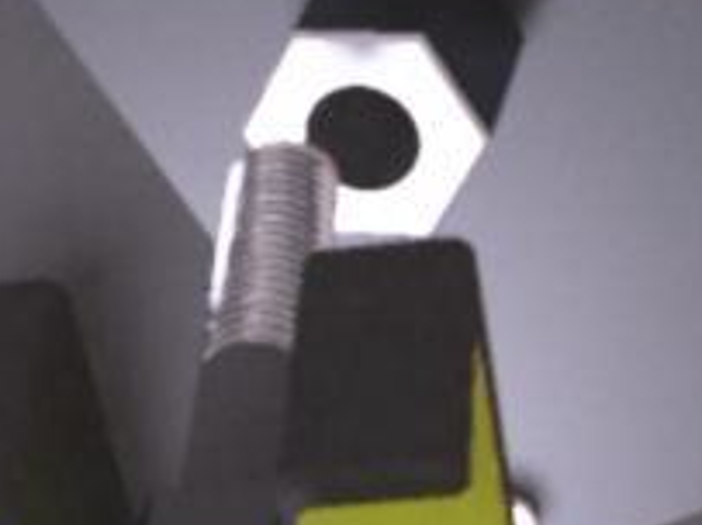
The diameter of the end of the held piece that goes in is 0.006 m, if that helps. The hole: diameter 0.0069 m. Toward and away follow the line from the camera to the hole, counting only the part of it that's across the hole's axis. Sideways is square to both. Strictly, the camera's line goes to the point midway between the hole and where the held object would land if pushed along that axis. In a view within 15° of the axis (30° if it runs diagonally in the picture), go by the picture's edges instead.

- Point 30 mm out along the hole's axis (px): x=228, y=444
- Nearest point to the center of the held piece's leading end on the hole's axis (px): x=336, y=197
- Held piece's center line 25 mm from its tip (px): x=244, y=483
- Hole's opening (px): x=362, y=139
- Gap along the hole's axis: 7 mm
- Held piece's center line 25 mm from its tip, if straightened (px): x=160, y=447
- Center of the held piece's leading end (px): x=286, y=183
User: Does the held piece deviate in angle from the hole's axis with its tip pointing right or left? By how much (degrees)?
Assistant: Left, 10°
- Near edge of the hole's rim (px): x=385, y=89
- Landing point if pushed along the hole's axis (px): x=313, y=125
